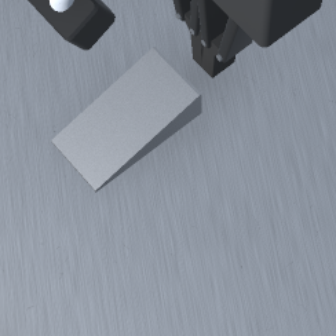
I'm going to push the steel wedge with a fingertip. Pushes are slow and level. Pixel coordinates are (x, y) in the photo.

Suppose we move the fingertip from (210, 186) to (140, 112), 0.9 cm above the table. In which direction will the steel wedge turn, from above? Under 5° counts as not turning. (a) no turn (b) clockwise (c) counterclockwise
a
